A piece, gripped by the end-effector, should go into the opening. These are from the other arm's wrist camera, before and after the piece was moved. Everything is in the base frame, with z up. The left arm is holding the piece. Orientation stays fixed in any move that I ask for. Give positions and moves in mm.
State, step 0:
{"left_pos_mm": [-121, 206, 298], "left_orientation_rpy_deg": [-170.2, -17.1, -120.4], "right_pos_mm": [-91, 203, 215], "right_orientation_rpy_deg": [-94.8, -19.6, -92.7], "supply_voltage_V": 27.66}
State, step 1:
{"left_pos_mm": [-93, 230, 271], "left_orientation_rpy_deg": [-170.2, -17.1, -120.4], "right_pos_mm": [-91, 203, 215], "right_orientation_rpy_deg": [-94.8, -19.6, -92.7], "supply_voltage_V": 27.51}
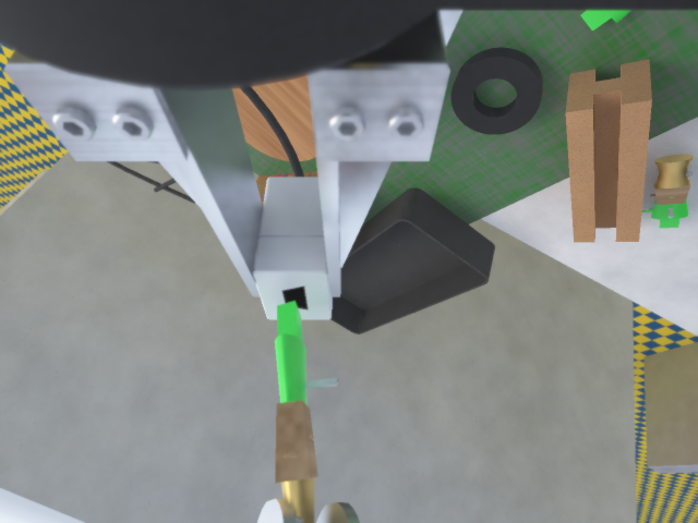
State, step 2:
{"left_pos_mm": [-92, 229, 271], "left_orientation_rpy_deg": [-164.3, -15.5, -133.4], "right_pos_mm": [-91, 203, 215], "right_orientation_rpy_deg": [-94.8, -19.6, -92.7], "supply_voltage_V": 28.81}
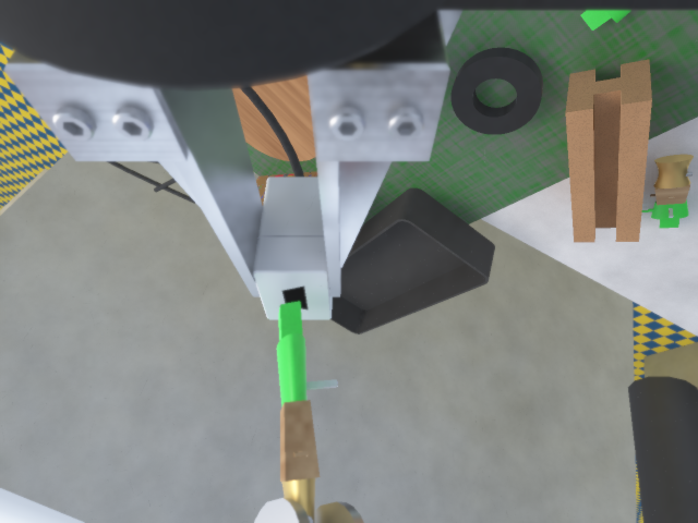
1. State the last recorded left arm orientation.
[-164.3, -15.5, -133.4]

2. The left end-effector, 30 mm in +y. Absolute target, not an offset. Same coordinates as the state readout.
[-92, 259, 271]
